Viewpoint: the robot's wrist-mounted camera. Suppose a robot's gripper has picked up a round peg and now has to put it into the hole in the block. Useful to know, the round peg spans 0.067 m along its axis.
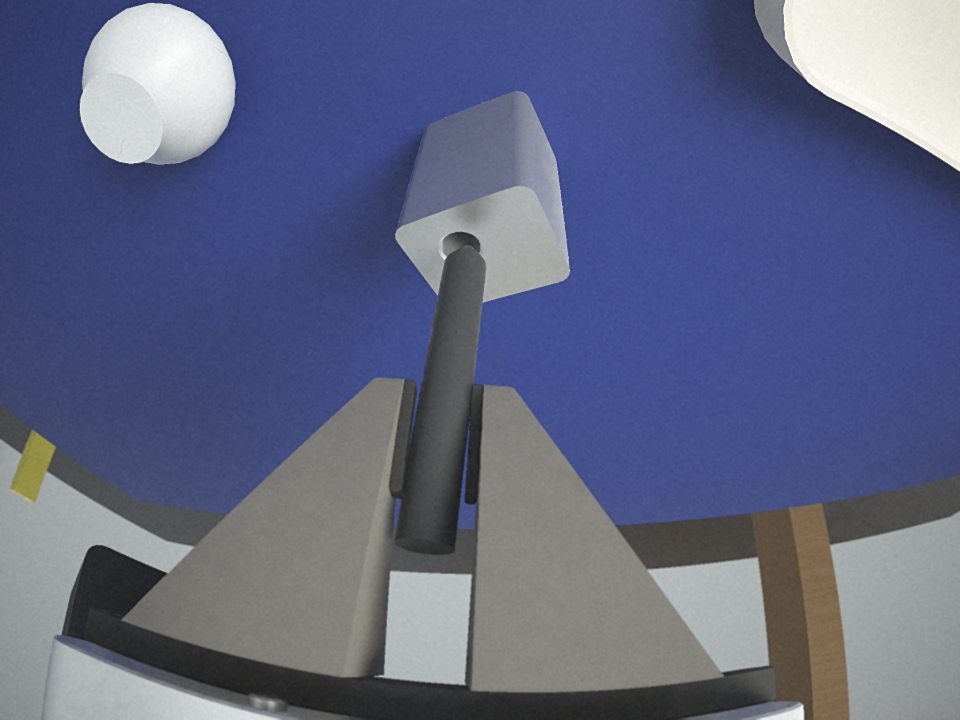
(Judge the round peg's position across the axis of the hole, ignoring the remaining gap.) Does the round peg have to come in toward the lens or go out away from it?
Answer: out

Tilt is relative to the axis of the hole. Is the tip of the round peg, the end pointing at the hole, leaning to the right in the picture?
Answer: Yes

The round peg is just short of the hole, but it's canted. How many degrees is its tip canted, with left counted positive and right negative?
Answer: -2°

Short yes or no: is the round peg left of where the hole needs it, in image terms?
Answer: No

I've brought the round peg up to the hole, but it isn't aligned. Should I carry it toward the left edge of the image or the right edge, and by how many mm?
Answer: The left edge, 2 mm

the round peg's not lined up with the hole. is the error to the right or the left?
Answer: to the right
